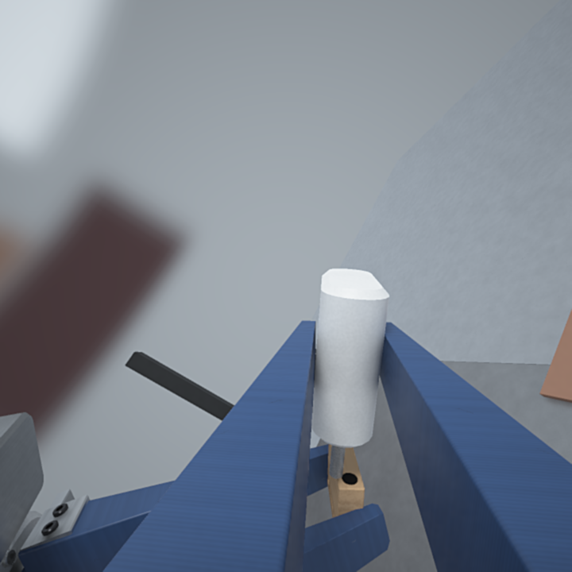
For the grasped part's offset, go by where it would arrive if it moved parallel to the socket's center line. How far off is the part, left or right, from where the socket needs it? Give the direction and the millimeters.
3.5 mm left
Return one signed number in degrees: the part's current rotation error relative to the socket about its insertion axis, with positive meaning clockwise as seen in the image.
6
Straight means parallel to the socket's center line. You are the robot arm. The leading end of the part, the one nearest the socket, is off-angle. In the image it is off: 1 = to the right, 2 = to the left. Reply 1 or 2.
2
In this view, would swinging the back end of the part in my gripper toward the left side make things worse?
No
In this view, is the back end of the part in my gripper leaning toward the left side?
No
